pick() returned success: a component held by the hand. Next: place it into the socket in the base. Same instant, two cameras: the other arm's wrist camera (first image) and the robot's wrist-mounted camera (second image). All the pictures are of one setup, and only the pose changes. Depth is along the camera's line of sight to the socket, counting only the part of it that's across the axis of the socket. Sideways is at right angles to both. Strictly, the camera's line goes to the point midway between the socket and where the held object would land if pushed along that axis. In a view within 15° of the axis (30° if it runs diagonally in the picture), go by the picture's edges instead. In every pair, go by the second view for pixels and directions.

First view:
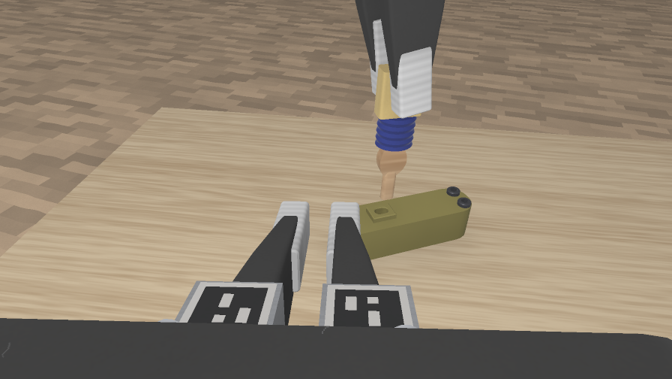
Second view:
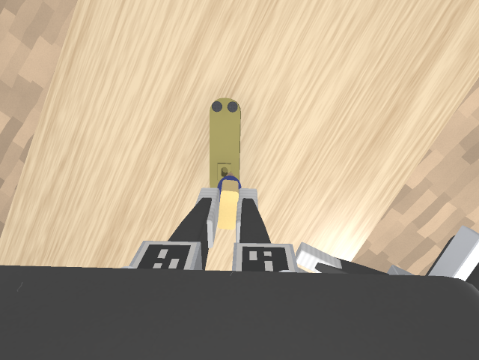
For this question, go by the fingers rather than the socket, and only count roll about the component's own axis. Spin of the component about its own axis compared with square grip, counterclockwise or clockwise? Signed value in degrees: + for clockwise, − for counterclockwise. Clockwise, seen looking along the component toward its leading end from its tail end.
5.8
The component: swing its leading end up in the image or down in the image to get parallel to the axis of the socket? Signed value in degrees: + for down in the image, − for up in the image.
0.0
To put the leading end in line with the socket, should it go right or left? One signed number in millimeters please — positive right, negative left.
-4.6
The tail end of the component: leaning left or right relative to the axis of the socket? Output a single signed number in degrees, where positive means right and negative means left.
2.7
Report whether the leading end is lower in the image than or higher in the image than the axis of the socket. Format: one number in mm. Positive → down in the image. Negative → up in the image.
0.6
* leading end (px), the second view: (229, 176)
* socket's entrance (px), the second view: (224, 172)

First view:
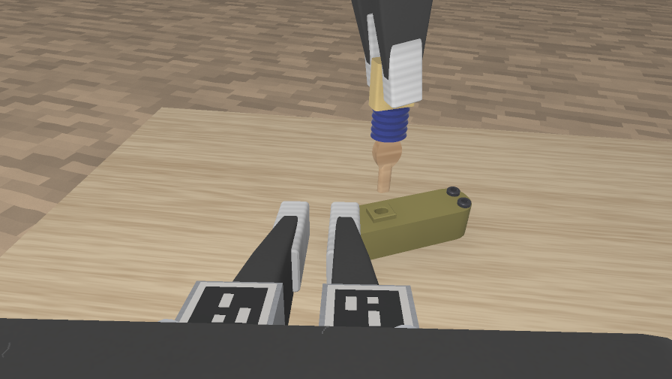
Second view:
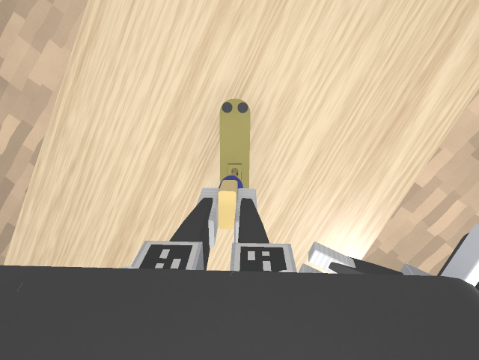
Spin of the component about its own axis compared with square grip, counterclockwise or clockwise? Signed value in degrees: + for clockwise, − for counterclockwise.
0.0
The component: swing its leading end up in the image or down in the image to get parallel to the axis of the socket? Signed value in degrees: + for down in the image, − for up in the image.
0.0
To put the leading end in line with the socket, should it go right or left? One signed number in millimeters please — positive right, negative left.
0.0
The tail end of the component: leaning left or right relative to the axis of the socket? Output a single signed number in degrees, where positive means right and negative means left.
0.0
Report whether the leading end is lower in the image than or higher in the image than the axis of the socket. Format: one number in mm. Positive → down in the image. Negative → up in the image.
0.0
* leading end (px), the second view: (233, 176)
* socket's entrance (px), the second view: (234, 172)

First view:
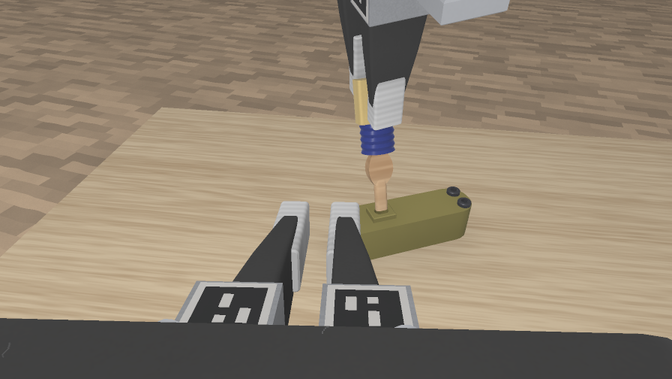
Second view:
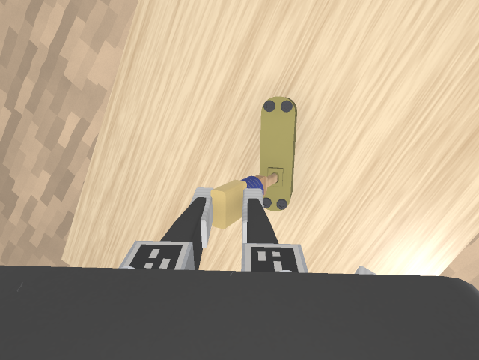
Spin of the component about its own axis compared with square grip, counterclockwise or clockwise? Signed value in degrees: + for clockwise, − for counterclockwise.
-0.4
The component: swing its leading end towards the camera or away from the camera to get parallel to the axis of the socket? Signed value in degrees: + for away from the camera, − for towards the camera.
8.0
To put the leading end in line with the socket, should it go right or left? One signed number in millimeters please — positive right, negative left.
0.0
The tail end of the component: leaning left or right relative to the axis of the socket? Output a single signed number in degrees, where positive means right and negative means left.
-13.9
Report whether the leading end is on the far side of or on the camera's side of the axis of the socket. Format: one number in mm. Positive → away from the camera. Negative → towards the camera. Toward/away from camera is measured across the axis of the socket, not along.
0.0
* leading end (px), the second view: (274, 178)
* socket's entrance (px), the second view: (274, 177)
